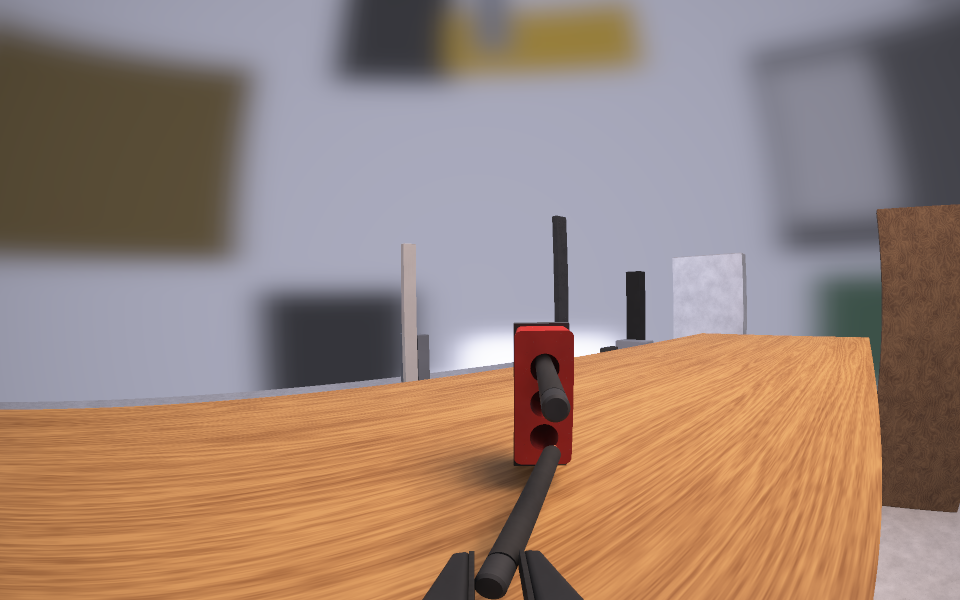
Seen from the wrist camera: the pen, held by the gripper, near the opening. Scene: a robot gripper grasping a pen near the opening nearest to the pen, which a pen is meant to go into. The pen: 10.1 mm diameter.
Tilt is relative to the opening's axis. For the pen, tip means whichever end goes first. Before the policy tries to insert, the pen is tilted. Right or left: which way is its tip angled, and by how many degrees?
Right, 11 degrees
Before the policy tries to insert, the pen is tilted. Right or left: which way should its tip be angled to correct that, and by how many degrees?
Left, 11 degrees
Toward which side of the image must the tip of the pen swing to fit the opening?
Left
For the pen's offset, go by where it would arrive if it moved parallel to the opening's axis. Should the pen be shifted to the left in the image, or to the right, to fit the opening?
It should be shifted to the left.
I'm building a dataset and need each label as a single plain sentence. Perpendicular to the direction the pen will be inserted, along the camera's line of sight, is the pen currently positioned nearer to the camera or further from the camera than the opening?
It is positioned further from the camera.
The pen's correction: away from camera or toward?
Toward the camera.
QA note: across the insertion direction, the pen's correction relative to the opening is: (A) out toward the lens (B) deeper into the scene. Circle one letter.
A
